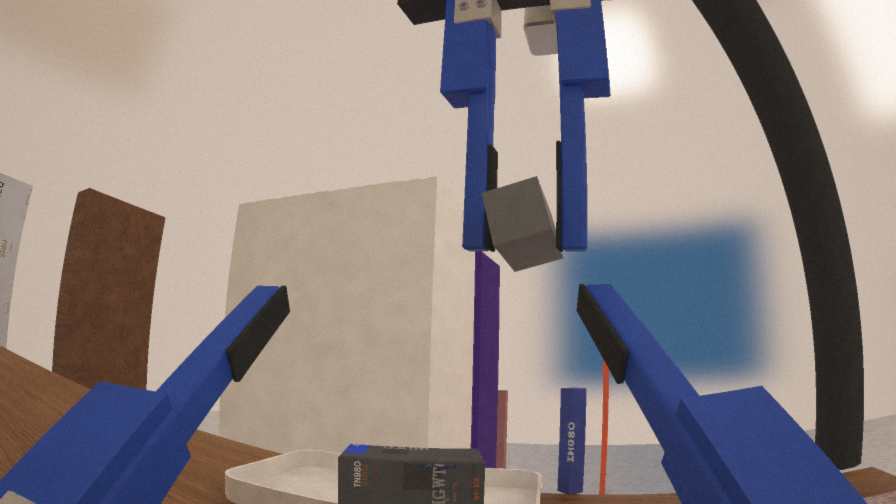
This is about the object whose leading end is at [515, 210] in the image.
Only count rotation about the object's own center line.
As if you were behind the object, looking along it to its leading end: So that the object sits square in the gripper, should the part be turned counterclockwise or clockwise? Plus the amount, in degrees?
16° counterclockwise
